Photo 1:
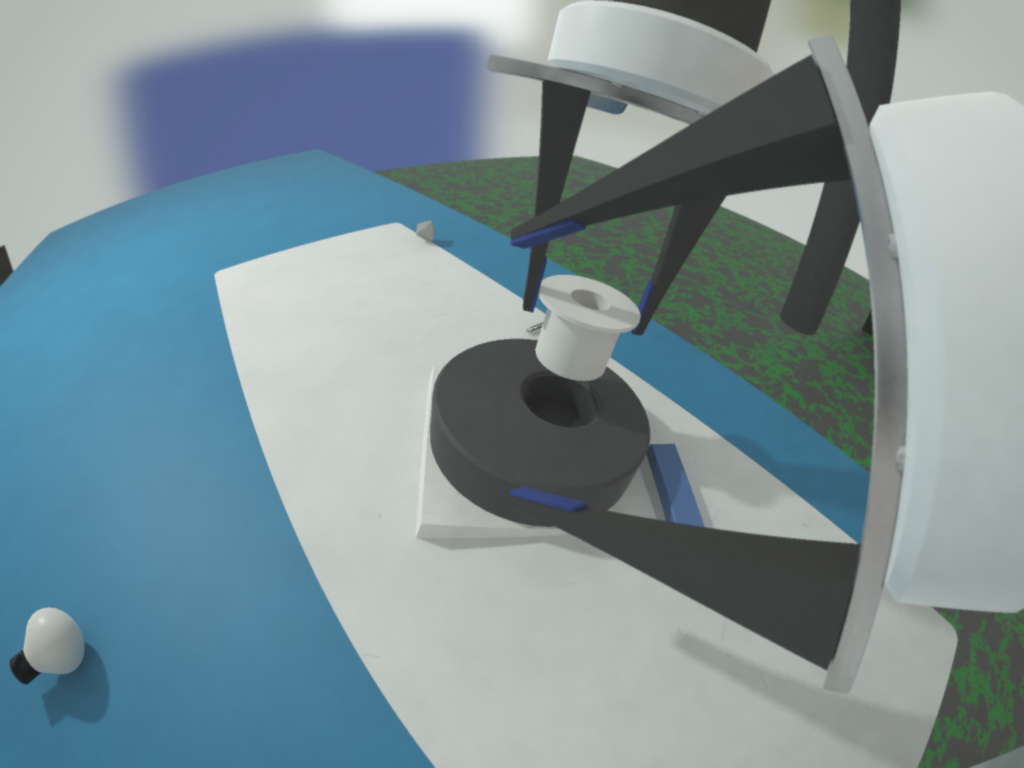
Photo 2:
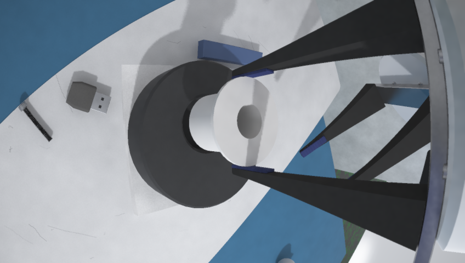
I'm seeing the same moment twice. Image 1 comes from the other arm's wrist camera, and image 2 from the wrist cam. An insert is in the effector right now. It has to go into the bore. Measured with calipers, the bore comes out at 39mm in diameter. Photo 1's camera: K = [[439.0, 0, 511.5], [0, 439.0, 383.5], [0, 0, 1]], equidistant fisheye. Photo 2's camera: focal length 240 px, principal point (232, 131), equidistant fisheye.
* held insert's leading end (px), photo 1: (570, 357)
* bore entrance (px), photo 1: (562, 397)
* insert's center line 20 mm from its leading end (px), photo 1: (582, 323)
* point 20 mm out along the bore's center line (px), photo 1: (572, 365)
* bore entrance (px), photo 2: (207, 123)
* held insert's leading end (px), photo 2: (213, 123)
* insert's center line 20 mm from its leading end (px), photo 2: (234, 122)
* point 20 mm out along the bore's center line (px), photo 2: (225, 123)
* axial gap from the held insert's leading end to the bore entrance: 0.018 m
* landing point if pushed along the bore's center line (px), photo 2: (197, 123)
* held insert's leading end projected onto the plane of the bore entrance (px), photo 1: (561, 386)

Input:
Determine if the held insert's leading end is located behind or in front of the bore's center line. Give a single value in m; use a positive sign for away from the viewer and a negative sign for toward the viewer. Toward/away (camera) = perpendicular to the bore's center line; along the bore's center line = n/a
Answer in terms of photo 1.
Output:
0.008
